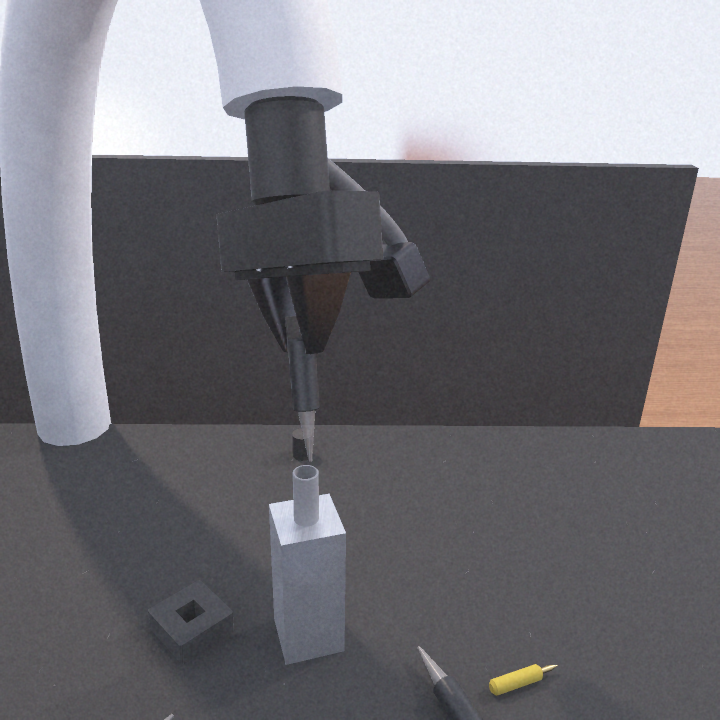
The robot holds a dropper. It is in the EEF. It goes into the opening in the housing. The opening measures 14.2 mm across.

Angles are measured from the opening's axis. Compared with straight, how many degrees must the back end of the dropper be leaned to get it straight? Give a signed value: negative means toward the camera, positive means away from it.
-21°
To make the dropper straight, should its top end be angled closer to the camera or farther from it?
It should be angled closer to the camera.
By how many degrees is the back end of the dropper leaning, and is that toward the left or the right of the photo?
3°, toward the left.
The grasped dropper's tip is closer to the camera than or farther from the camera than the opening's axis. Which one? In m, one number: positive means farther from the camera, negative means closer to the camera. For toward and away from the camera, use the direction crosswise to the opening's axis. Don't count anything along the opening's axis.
0.000
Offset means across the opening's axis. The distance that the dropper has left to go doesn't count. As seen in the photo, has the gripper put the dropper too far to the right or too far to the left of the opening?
It has put it too far to the right.
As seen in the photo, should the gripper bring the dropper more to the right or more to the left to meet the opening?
It should bring it more to the left.
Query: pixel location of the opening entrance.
[305, 472]
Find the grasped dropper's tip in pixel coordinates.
[310, 461]
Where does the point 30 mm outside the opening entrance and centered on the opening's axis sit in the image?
[304, 432]
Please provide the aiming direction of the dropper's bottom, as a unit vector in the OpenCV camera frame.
[0.07, 0.99, 0.11]
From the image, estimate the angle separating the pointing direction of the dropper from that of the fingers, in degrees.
0°
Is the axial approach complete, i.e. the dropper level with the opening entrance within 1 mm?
No
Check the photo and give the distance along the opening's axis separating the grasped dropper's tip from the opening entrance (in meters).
0.008 m
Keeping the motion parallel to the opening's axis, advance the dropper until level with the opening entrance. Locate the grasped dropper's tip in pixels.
[310, 471]
